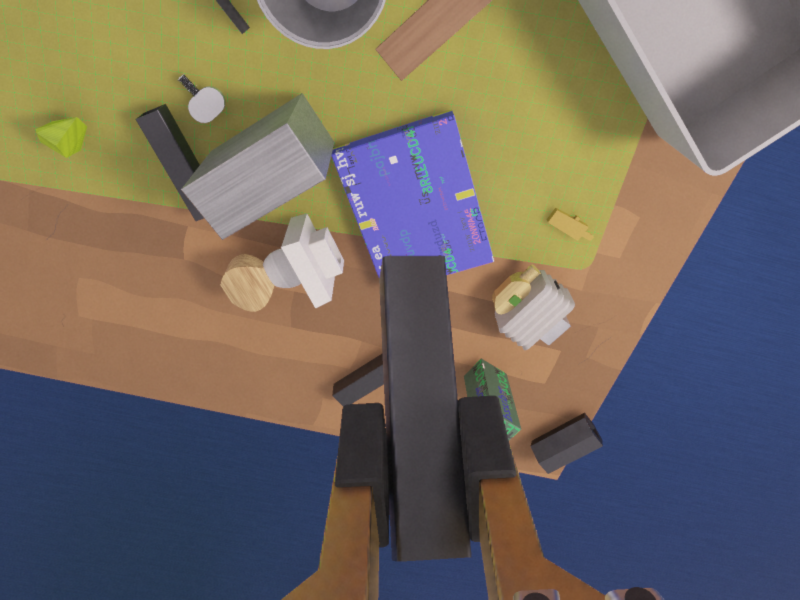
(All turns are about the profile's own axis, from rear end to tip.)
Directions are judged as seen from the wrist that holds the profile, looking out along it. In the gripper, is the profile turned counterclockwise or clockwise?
Clockwise
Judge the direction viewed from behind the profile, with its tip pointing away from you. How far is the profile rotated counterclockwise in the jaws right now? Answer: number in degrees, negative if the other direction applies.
-8
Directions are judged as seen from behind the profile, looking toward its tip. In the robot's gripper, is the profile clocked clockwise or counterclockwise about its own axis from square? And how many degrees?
8° clockwise
